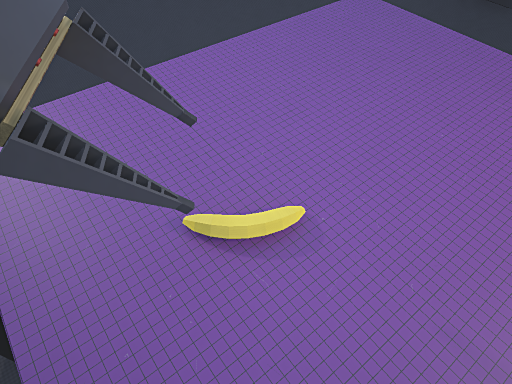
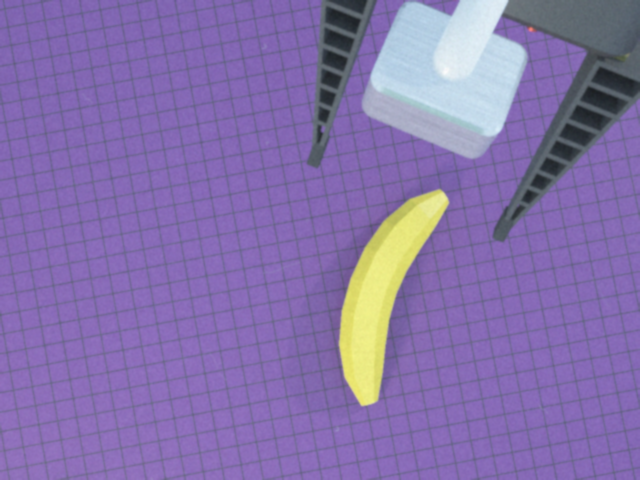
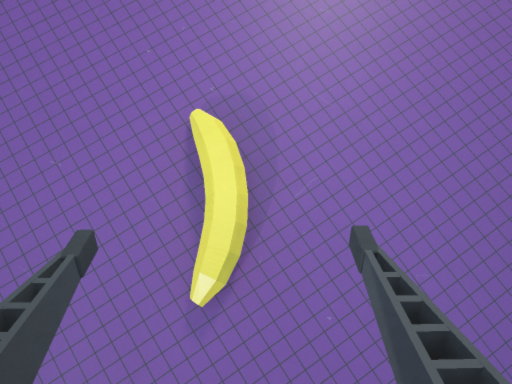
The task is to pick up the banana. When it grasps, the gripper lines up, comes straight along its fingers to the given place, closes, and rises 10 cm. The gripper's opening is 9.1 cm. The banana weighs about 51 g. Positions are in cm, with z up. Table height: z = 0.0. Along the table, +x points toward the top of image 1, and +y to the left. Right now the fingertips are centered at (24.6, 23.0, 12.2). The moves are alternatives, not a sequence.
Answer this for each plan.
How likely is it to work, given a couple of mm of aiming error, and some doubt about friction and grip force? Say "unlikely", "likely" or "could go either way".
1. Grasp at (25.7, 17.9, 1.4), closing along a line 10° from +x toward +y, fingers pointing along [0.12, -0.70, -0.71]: likely
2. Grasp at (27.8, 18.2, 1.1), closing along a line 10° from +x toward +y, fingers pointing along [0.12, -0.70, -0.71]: likely
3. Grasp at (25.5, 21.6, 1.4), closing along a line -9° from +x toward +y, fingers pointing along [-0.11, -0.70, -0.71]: likely
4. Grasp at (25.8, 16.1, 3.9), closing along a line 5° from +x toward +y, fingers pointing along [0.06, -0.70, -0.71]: unlikely
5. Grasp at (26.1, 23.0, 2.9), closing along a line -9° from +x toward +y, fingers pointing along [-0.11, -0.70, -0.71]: unlikely
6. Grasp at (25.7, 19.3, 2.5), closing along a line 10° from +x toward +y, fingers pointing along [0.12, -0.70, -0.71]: could go either way
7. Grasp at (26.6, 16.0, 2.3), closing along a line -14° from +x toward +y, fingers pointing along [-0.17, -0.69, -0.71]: unlikely
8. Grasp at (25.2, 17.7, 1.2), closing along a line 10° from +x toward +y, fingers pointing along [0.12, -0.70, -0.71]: likely
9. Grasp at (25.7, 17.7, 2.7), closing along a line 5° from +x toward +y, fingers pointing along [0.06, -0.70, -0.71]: unlikely
